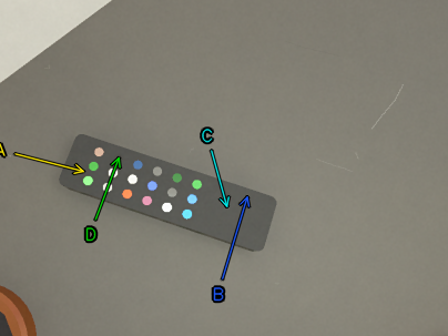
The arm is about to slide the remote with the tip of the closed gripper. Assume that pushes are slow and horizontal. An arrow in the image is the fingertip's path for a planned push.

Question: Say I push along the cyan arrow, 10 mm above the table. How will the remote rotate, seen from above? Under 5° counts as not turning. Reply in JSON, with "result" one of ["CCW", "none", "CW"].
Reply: {"result": "CW"}
